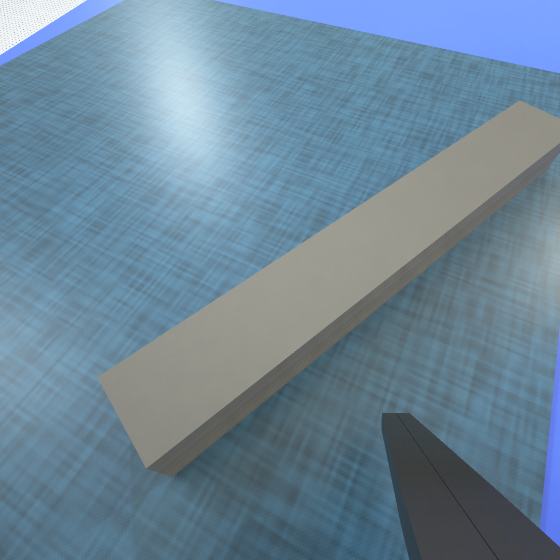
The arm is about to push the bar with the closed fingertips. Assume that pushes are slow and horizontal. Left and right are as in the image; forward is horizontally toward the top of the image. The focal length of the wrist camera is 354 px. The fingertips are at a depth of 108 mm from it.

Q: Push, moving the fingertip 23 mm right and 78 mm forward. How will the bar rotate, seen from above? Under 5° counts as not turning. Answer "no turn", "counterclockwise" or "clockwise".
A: no turn
